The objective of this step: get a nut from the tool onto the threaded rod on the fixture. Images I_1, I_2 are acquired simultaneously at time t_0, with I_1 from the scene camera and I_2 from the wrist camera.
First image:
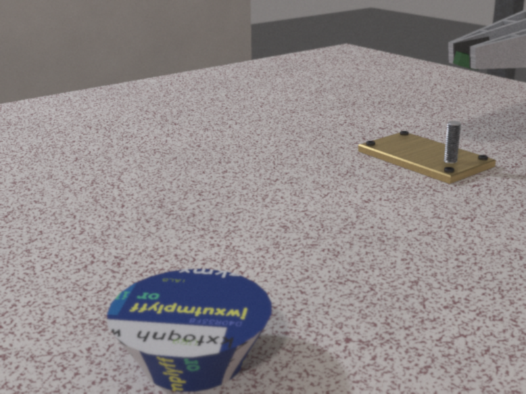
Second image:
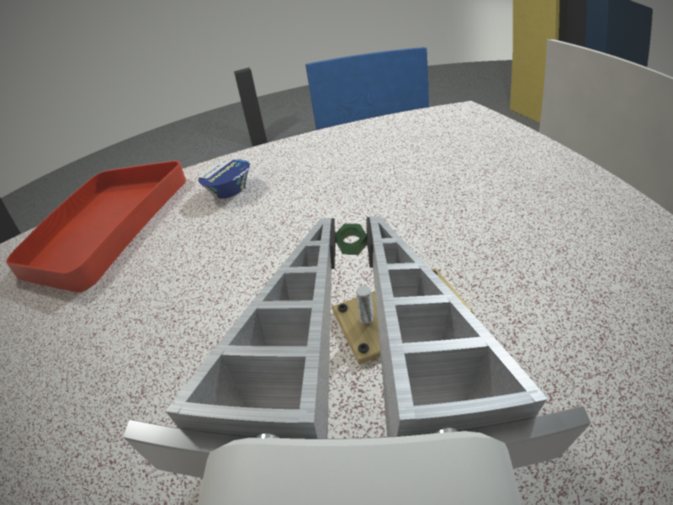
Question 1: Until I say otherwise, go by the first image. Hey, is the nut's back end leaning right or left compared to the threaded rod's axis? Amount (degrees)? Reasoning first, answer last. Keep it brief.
Leading end at (465, 66)
10 mm back along its center line: (471, 49)
If it were straight, that would be at (467, 48)
The difference has a component of 4.2 px right
At about 1.87 px/mm, that's 4.2 / 1.87 = 2.2 mm
Its back end leans asin(2.2 / 10) = 13° that way, so its leading end points left
Answer: right, 13°

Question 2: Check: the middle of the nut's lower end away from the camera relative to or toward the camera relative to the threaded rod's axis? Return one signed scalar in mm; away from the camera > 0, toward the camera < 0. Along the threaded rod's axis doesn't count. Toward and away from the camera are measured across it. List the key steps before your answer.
The first image: leading end at (465, 66), threaded rod at (454, 122)
The second image: leading end at (351, 243), threaded rod at (363, 290)
Let g be the gap along the axis, d the offset away from the first image's camera, and s the offset to the right in the first image
s ≈ 2.9 mm
In the first image it looks 31.4 mm out along the axis: 0.96 g + 0.29 d = 31.4
In the second image it looks -2.7 mm across the axis (right is positive): 0.81 d - 0.59 s = -2.7
Solving: g = 33.1 mm, d = -1.2 mm
Answer: -1.2

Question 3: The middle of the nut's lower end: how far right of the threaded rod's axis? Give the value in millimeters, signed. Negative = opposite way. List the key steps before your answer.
Leading end at (465, 66), threaded rod at (454, 122)
Gap along the axis ≈ 33.2 mm
Pushed straight on, it lands at (459, 123)
Its miss has a component of 5.2 px right
Scale that way ≈ 1.79 px/mm
Offset = 5.2 / 1.79 = 2.9 mm
Answer: 2.9

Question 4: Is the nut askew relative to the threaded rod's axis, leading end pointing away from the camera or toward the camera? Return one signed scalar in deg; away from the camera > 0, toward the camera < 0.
-9
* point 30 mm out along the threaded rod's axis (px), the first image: (459, 71)
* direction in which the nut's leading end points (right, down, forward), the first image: [-0.24, 0.92, 0.31]
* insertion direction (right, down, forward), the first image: [0.01, 0.92, 0.40]
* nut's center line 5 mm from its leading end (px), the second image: (350, 237)
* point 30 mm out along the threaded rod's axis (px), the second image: (358, 246)
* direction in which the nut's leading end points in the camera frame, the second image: [0.12, 0.58, 0.81]
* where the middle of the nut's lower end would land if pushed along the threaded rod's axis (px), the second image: (358, 293)
